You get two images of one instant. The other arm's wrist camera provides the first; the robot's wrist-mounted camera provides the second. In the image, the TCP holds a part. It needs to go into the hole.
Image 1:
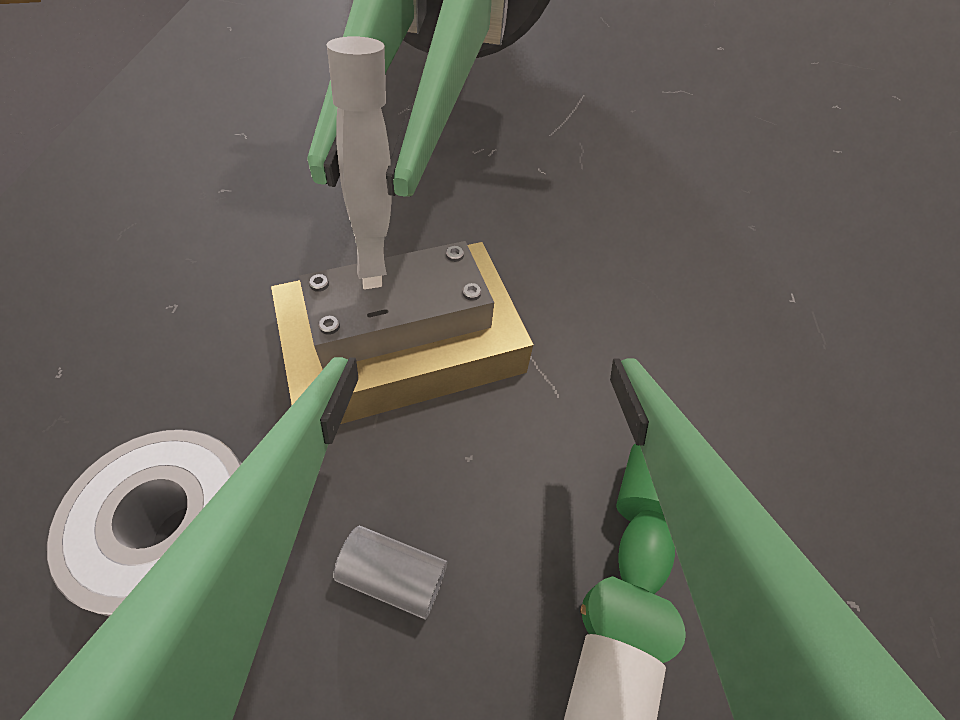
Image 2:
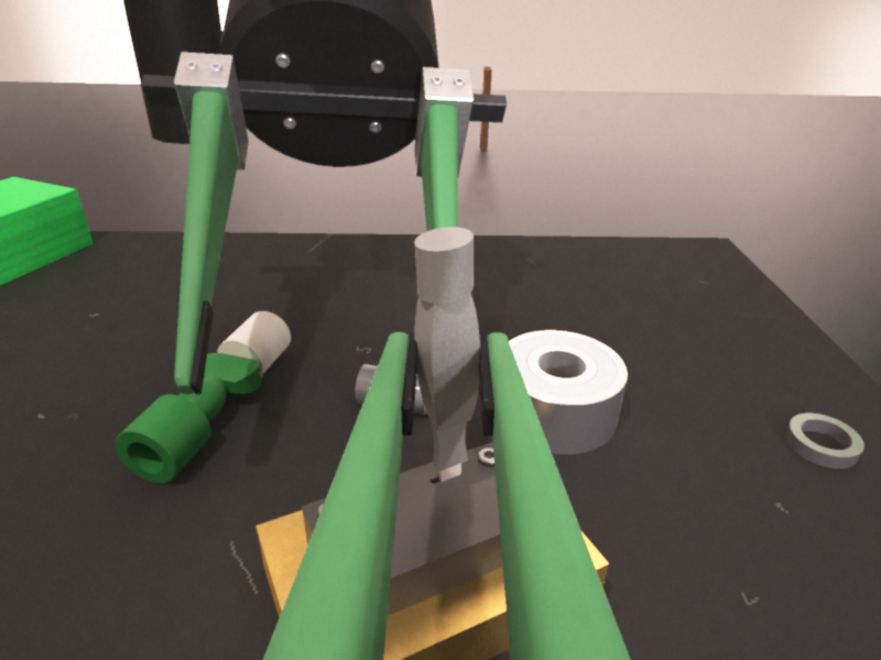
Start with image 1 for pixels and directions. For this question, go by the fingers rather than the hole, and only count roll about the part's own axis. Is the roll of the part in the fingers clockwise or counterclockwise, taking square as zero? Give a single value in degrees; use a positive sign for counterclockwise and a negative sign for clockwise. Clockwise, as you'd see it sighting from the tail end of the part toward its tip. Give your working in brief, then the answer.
Across its tip, its midline runs from (363, 288) to (382, 285)
Square in the fingers, that would run from (363, 285) to (382, 288)
So it's rolled about 27° counterclockwise
Final answer: 27
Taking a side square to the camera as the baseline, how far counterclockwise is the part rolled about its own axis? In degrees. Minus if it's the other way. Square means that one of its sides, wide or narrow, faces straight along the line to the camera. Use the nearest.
9
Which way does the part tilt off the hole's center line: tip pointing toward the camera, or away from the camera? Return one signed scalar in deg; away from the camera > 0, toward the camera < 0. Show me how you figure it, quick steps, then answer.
If it were straight, the part would be seen about 42° from end-on
It's seen about 46° from end-on
Its tail end leans 46 - 42 = 4° away from the camera, so its tip points toward the camera
Final answer: -4
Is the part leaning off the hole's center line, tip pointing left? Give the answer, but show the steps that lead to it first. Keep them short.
Tip at (372, 287)
50 mm back along its center line: (361, 124)
If it were straight, that would be at (346, 133)
The difference has a component of 16.9 px right
At about 4.59 px/mm, that's 16.9 / 4.59 = 3.7 mm
Its tail end leans asin(3.7 / 50) = 4° that way, so its tip points left
Final answer: Yes
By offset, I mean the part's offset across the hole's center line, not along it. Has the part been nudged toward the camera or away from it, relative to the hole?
Away from it
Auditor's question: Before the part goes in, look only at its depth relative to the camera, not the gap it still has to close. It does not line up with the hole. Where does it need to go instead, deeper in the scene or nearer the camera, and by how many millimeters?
Nearer the camera, 5.6 mm
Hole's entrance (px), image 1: (377, 313)
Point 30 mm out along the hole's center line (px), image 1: (364, 238)
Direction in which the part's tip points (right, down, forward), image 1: [-0.10, 0.62, 0.77]
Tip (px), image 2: (450, 476)
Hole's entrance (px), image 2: (441, 478)
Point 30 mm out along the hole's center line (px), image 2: (444, 385)
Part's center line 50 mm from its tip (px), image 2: (446, 311)
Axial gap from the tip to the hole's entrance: 5.7 mm
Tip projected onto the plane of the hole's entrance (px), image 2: (450, 493)
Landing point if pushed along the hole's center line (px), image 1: (374, 299)
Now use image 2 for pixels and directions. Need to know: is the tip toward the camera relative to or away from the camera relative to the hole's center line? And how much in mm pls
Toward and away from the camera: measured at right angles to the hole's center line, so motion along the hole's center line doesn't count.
Toward, 5.1 mm
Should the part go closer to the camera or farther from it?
Farther
